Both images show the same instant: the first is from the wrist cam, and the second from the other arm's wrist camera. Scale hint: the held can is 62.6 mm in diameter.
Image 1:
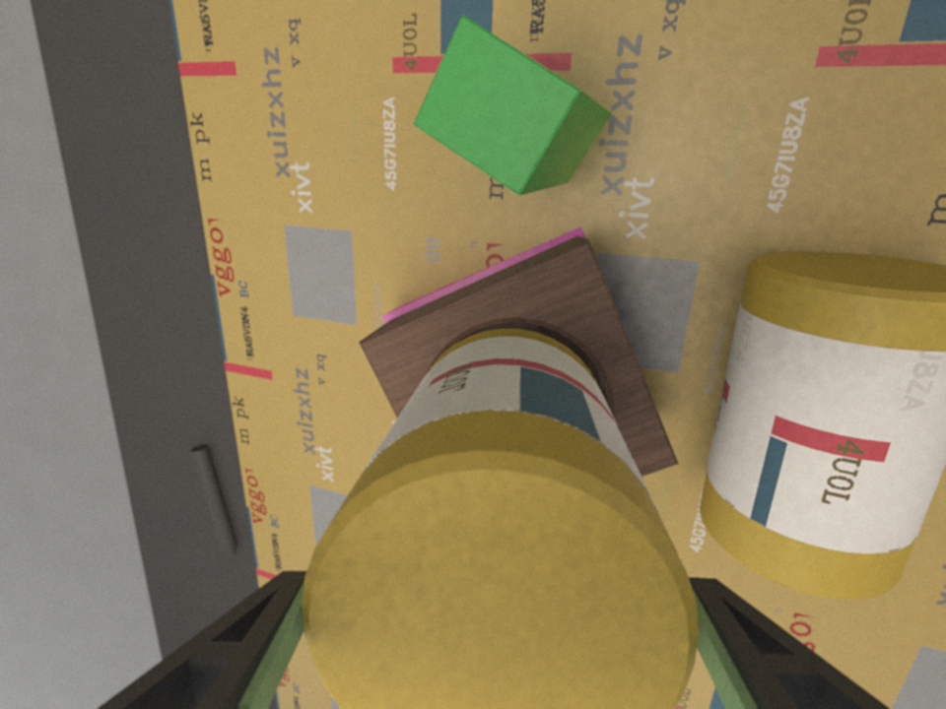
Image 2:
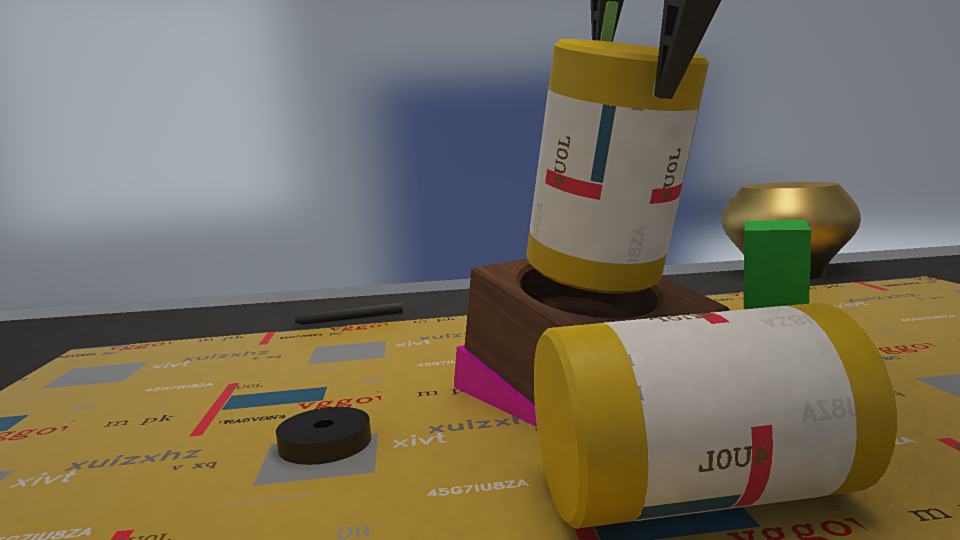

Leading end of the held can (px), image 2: (592, 266)
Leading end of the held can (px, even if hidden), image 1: (508, 419)
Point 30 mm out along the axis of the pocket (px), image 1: (512, 449)
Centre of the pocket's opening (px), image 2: (589, 285)

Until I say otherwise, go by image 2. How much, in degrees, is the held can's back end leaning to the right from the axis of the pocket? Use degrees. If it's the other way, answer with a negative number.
+1
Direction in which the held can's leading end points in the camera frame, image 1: [0.09, -0.24, 0.97]

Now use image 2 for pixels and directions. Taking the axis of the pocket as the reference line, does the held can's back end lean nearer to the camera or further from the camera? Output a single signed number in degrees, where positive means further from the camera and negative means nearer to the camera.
-1
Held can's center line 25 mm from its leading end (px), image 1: (506, 450)
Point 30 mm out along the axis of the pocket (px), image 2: (598, 224)
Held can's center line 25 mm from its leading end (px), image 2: (601, 215)
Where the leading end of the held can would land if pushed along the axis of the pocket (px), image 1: (509, 410)
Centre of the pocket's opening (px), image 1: (514, 413)
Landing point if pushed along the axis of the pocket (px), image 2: (590, 283)
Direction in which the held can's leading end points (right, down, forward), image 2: [-0.10, 0.92, 0.39]

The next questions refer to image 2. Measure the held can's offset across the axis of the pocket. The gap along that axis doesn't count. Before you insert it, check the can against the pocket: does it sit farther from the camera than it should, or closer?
Farther

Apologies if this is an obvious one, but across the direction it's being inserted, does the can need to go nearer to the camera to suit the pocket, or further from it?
nearer

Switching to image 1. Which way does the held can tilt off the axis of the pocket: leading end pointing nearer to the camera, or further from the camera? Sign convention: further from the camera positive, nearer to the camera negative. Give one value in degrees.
+1
